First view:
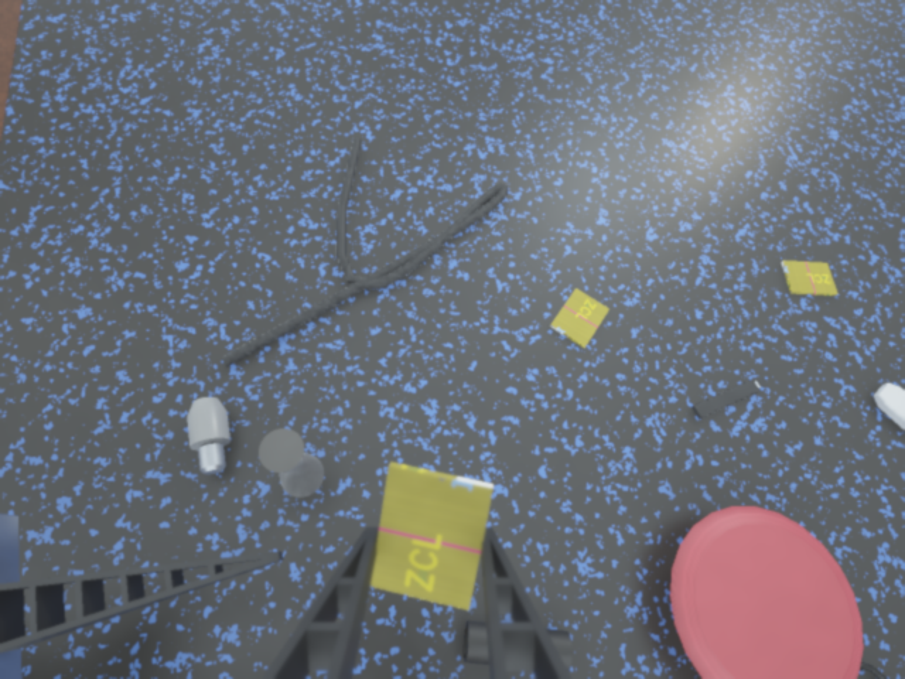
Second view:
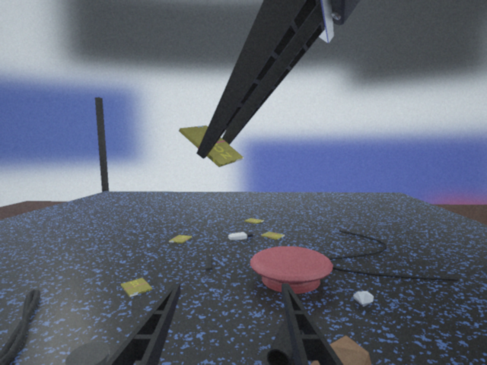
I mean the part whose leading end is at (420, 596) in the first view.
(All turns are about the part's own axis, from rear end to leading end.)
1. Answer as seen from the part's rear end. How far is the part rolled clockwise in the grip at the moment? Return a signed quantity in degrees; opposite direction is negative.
8
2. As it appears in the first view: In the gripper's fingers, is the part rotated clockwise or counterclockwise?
Clockwise
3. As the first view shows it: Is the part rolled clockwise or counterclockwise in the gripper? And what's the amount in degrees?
Clockwise, 8 degrees
